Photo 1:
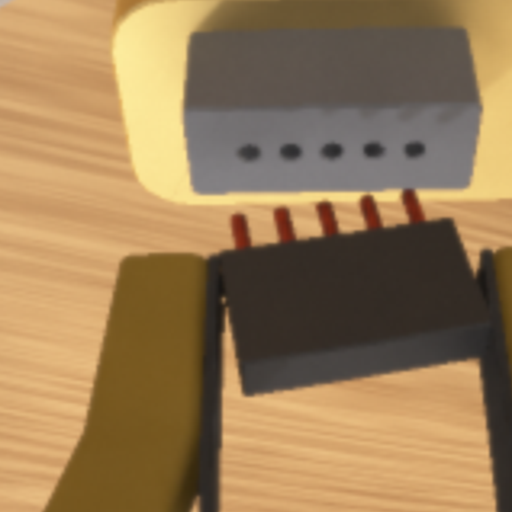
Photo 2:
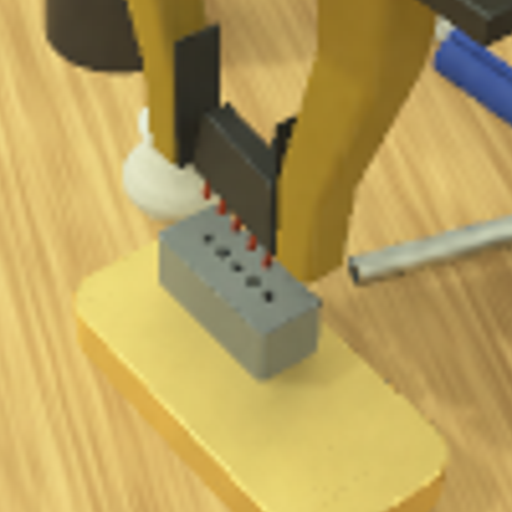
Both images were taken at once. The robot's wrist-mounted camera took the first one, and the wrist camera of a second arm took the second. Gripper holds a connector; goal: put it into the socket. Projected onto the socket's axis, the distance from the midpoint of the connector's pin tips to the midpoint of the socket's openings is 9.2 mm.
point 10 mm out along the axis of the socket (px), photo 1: [335, 213]
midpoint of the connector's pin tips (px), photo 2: [236, 229]
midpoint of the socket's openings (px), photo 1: [332, 152]
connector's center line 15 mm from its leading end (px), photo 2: [249, 180]
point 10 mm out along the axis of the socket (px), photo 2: [239, 231]
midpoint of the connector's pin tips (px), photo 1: [324, 206]
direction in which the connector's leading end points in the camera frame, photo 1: [-0.17, -0.73, 0.67]
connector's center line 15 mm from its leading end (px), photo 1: [351, 302]
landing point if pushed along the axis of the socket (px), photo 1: [321, 150]

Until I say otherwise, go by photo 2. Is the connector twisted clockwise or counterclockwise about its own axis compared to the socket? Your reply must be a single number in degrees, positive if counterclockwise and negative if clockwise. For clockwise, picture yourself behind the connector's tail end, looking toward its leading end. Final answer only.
0

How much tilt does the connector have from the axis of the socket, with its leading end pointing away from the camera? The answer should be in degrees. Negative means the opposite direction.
5

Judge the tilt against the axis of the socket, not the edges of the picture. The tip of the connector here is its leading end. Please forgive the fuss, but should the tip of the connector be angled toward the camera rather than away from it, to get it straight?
Yes
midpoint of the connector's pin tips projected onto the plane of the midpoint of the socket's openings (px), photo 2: [235, 261]
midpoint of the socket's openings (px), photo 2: [238, 266]

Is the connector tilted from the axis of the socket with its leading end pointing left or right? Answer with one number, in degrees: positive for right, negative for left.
-9

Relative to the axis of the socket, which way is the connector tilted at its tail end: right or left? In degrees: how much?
9 degrees right

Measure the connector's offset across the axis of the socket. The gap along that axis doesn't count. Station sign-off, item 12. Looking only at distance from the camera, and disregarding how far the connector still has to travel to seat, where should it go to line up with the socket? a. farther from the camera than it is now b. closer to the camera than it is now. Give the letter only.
b

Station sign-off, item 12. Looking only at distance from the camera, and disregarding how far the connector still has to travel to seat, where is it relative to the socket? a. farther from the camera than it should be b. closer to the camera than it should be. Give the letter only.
a

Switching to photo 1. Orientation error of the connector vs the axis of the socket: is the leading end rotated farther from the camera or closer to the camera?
farther
